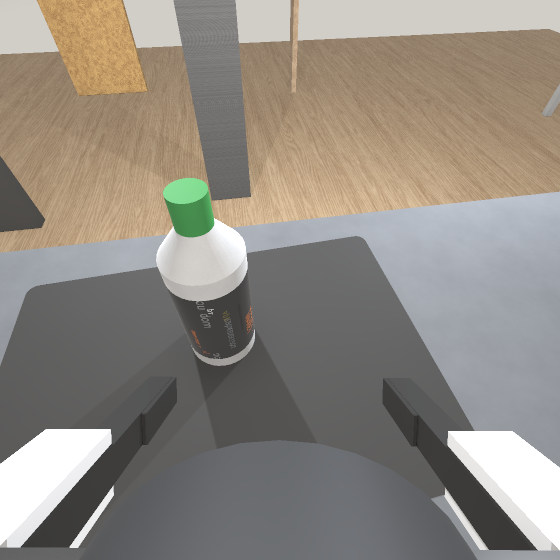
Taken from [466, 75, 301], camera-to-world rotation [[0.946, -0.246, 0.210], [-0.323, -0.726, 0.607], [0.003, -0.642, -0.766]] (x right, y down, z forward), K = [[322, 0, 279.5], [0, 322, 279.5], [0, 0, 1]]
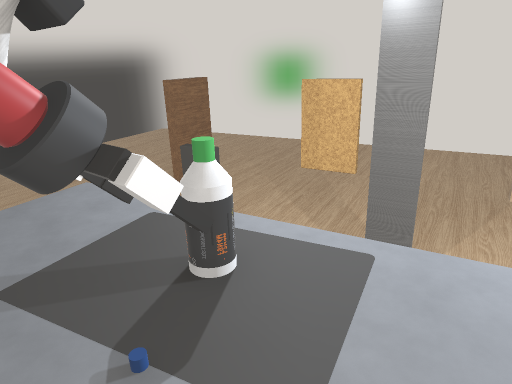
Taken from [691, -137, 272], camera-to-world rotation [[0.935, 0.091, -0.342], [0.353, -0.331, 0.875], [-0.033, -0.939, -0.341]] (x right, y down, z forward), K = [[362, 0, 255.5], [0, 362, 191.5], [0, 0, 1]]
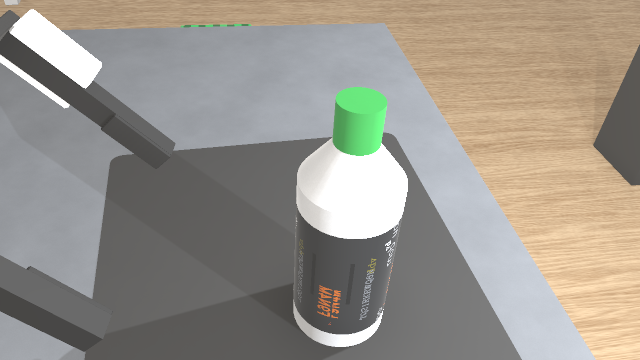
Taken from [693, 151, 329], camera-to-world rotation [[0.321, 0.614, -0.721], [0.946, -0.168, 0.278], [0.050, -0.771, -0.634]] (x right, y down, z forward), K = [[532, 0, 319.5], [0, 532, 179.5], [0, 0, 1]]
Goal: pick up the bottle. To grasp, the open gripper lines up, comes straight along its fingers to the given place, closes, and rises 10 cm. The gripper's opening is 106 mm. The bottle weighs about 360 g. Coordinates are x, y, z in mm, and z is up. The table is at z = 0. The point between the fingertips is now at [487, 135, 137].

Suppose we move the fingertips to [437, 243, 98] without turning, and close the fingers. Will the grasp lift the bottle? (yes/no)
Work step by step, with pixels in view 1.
Open fingertips: [107, 299] and [242, 299]
Their height above the table: 98 mm
Way in: clear.
The fingers overlap it by 19 mm from their tips.
They only catch its edge, so the first finger pushes it aside.
Answer: no
